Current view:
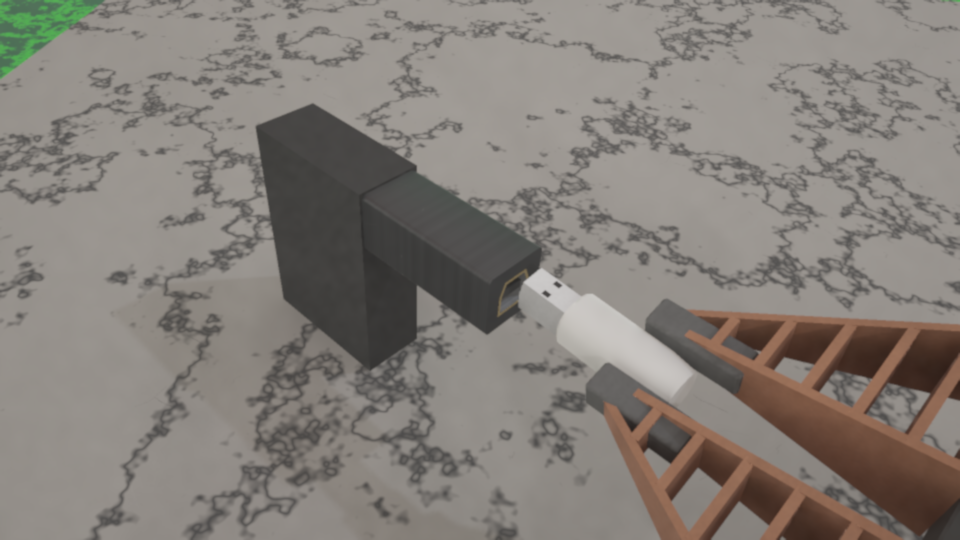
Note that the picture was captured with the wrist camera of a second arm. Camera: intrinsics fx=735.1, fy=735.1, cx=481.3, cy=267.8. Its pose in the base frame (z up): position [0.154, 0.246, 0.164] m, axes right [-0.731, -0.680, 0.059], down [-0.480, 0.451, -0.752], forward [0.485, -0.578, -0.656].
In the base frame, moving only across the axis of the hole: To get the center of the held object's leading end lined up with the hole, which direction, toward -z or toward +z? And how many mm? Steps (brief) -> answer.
Move toward the bottom of the picture ≈ 3.1 mm, along [0.00, 0.75, -0.67]
Move further from the camera ≈ 3.4 mm, along [0.00, -0.67, -0.75]
z: 3.1 × -0.67 + 3.4 × -0.75 = -4.6 mm
Answer: -z, 4.6 mm
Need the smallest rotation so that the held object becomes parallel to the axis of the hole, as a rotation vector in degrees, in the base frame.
[0, 3, 2]
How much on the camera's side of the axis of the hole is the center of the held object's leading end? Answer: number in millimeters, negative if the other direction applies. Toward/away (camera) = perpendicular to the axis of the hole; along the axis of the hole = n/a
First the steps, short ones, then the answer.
Tip at (530, 285), hole at (513, 291)
Gap along the axis ≈ 4.3 mm
Pushed straight in, it lands at (515, 275)
Its miss has a component of 6.8 px nearer to the camera
Scale that way ≈ 2.01 px/mm
Offset = 6.8 / 2.01 = 3.4 mm
Answer: 3.4
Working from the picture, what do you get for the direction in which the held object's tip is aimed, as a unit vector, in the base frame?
[1.00, -0.03, 0.06]
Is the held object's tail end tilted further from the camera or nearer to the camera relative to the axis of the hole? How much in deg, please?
Further, 1°
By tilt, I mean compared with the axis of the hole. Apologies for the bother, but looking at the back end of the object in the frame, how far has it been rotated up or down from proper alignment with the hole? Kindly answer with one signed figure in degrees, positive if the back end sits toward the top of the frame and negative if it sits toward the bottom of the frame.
-3°
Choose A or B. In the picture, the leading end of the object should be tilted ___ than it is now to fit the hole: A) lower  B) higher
A
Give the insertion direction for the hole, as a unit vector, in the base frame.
[1.00, 0.00, 0.00]
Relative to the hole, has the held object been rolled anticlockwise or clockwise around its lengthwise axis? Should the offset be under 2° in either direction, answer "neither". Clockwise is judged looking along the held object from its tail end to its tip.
Anticlockwise
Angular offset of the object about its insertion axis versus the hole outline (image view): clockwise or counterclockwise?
counterclockwise
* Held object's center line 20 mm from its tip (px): (603, 339)
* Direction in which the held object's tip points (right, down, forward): [-0.71, -0.53, 0.46]
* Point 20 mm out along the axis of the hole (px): (585, 338)
